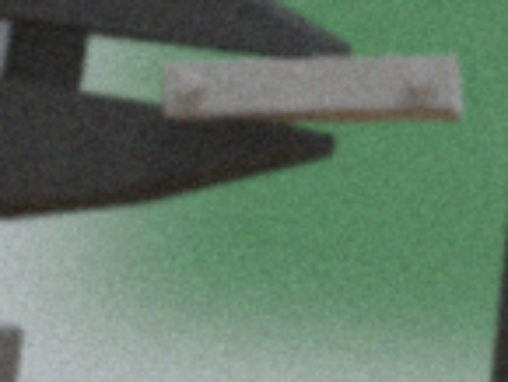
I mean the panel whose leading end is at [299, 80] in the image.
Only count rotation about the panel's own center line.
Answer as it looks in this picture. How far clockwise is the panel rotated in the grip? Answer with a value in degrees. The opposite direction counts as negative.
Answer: -11.3

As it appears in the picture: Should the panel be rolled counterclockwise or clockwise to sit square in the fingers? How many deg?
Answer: clockwise, 11.3°

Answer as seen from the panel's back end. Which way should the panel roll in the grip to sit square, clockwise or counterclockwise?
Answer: counterclockwise
